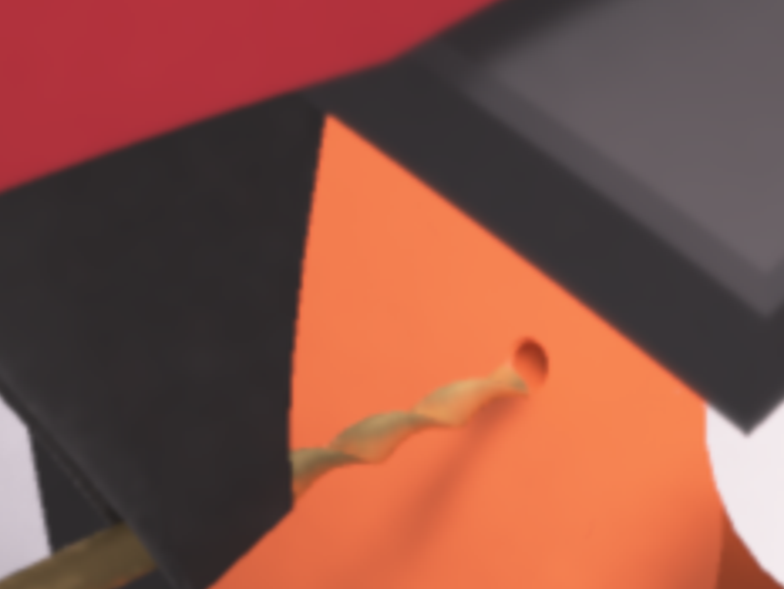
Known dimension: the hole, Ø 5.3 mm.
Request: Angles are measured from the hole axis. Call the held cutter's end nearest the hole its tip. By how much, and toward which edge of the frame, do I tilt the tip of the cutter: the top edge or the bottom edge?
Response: 11° toward the bottom edge

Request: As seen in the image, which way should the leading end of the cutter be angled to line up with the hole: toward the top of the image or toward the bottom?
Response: bottom

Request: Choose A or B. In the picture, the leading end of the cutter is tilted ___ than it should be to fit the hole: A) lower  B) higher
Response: B

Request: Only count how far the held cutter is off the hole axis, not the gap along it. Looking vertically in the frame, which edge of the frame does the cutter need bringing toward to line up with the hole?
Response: The top edge

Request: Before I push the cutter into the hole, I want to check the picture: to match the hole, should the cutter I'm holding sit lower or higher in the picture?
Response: higher

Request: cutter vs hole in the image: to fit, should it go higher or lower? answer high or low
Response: high

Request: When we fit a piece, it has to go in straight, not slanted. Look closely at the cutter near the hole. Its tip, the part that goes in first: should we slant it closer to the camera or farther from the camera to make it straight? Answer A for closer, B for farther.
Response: A

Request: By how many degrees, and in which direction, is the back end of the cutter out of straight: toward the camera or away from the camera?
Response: 2°, toward the camera

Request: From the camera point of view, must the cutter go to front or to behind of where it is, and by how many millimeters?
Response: To front, 1.5 mm

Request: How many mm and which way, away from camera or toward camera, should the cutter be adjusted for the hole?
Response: 1.5 mm toward the camera.

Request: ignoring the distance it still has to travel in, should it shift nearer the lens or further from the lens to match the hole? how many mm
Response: nearer the lens, 1.5 mm
